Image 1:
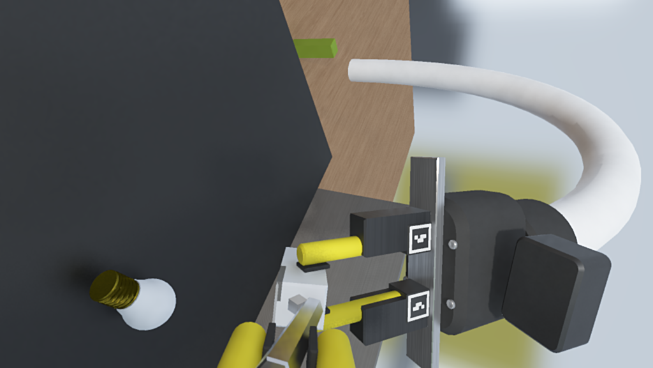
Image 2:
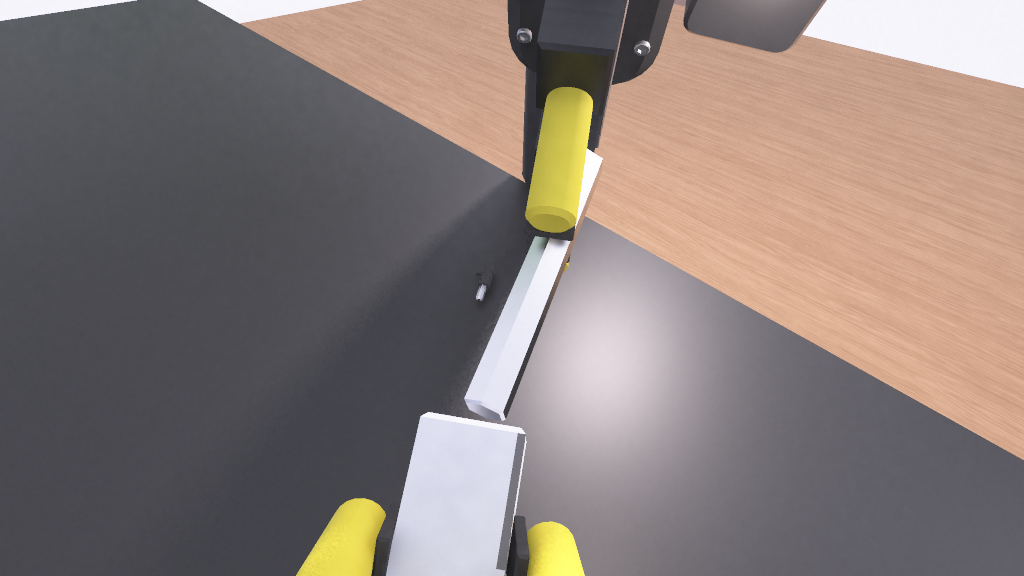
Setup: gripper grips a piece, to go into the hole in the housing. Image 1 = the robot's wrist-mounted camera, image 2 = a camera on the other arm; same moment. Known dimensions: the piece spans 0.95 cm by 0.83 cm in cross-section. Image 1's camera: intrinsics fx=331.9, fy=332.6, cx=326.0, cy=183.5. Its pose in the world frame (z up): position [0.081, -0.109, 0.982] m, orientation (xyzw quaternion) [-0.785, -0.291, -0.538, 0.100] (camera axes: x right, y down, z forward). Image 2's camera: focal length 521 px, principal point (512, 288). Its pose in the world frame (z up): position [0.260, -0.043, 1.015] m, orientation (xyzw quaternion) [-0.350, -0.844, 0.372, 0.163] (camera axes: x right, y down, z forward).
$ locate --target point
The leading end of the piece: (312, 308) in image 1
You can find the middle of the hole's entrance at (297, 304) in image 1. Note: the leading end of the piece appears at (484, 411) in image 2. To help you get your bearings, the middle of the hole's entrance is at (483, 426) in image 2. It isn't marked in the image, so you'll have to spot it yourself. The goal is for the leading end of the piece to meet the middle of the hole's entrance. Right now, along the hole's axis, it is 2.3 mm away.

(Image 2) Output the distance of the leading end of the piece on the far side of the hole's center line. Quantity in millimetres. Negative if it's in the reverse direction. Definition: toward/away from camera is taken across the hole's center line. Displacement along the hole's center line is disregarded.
-6.4
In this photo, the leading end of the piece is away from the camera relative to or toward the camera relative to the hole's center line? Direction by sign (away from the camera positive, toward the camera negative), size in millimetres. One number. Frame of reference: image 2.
-6.4
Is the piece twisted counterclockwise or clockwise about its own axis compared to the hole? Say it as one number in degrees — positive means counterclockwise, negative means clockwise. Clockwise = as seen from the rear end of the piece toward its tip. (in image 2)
+23.1
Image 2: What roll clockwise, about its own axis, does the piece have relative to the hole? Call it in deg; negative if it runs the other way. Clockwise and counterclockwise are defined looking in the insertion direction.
-23.1
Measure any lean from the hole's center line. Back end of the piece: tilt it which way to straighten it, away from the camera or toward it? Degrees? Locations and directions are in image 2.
Toward the camera, 7.8°
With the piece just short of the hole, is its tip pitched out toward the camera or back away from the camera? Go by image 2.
Out toward the camera
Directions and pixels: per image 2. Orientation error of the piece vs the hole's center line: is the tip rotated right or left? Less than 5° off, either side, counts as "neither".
left
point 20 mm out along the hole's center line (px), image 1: (295, 327)
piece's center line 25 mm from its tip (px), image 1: (303, 323)
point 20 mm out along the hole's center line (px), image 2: (500, 334)
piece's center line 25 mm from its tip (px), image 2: (527, 306)
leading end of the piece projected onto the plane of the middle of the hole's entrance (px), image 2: (481, 423)
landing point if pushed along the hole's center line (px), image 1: (312, 305)
